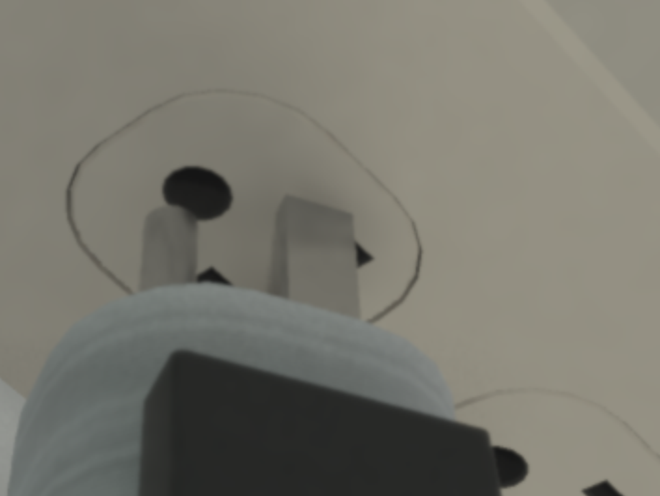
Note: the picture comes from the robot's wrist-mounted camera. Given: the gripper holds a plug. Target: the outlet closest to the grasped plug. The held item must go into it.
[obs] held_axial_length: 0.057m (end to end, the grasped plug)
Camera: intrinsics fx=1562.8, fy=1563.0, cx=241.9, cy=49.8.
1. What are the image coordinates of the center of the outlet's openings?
[242, 234]

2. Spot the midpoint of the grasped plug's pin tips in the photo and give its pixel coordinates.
[233, 238]

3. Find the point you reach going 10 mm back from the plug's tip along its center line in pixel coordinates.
[233, 325]

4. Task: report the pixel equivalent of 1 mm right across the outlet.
11.2

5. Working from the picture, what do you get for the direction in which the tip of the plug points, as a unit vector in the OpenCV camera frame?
[0.00, -0.63, 0.78]

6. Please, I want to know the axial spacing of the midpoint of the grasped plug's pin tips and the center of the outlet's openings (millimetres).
1

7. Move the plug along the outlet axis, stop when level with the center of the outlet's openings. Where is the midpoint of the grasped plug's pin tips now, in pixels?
[235, 228]

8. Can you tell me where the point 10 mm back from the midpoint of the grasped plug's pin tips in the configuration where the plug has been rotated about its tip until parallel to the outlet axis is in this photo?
[215, 320]

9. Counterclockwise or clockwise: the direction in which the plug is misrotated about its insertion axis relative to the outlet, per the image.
counterclockwise

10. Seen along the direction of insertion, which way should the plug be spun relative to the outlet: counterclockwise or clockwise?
It should be spun clockwise.

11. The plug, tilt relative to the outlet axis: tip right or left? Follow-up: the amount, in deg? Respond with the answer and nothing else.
8.6 degrees left

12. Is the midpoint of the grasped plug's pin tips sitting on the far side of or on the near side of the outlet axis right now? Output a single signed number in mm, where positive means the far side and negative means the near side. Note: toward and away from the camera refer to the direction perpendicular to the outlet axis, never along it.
-1

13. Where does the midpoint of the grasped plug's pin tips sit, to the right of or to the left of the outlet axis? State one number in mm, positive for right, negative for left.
-1

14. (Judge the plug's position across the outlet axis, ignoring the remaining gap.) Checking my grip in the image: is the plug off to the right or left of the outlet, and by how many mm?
Left, 1 mm

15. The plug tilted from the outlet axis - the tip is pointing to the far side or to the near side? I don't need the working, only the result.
Near side
